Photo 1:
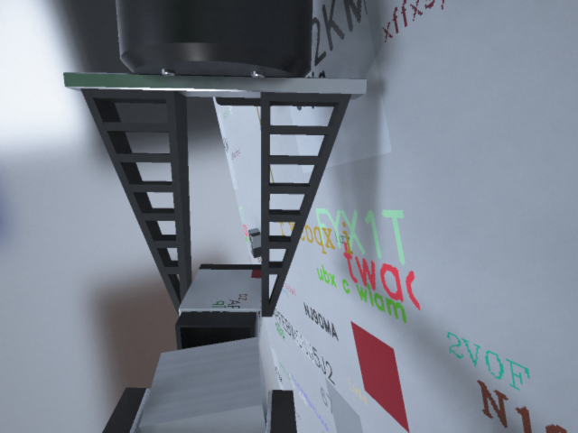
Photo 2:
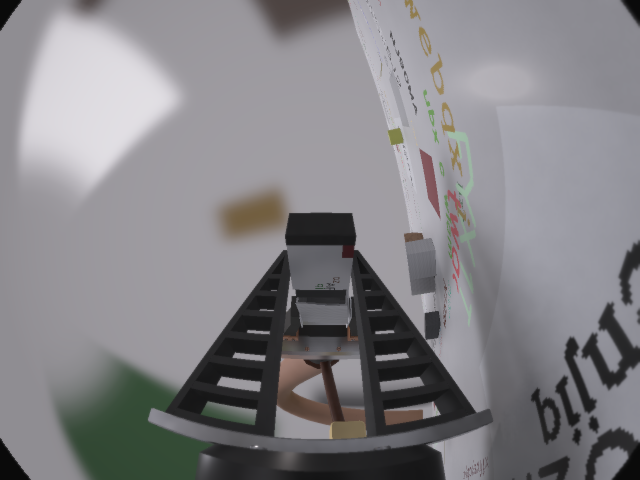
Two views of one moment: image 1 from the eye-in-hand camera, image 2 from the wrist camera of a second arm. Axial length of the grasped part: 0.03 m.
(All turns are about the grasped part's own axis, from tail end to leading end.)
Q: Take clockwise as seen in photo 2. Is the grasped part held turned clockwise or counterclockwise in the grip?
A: Clockwise

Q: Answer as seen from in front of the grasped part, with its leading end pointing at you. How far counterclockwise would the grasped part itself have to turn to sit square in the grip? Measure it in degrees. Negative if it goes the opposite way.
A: 6.6

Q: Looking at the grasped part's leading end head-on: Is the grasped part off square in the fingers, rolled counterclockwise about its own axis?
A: No

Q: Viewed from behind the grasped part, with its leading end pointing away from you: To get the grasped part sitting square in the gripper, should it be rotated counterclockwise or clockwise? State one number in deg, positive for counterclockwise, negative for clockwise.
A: -6.6
